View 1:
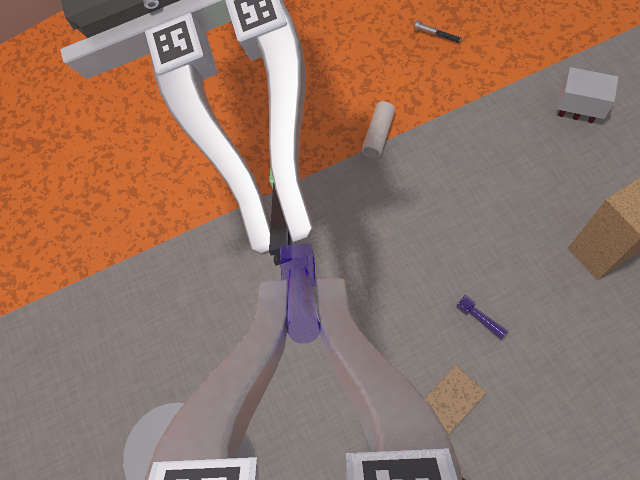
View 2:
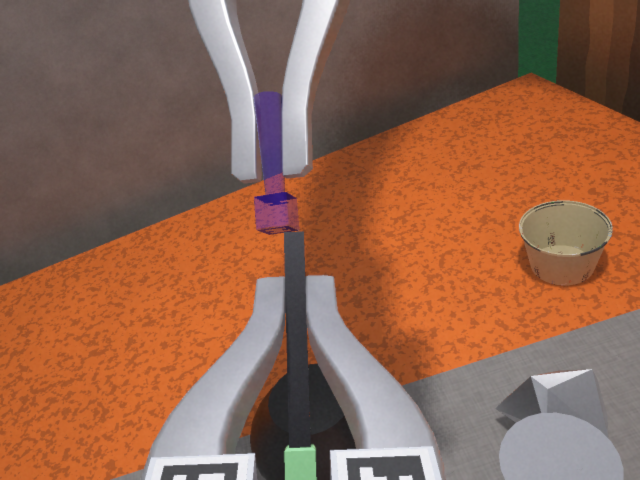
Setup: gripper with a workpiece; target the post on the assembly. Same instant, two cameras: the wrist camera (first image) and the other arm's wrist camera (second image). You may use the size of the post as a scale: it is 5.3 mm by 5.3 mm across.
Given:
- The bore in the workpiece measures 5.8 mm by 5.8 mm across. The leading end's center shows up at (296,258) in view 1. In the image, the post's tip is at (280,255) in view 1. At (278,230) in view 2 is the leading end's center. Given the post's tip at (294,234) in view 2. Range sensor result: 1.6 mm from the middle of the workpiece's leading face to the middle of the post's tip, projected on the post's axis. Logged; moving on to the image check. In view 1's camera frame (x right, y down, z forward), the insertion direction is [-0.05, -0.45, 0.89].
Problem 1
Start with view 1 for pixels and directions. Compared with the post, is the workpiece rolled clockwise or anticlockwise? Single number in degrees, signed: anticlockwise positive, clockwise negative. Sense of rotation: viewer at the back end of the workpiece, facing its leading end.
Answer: -18
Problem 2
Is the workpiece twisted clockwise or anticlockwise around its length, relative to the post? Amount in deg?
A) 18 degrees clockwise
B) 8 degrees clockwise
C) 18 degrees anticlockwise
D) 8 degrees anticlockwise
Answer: A
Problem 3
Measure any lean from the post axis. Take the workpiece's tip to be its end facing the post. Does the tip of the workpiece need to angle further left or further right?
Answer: Further right
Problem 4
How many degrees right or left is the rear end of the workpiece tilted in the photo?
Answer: 2° right.
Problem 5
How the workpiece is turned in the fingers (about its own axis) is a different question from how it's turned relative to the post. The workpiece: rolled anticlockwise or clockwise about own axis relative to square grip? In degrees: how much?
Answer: 0 degrees
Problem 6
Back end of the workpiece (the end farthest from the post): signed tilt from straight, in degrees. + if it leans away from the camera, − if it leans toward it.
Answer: -3°
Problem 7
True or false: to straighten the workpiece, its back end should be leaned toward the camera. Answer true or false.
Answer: false
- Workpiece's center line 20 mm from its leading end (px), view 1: (300,291)
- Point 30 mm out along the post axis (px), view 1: (279,312)
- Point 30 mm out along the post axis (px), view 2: (291,129)
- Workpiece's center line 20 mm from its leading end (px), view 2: (272,160)
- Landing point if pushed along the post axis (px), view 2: (278,236)
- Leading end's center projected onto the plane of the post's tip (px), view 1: (296,256)
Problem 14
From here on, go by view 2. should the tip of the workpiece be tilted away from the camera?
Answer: no
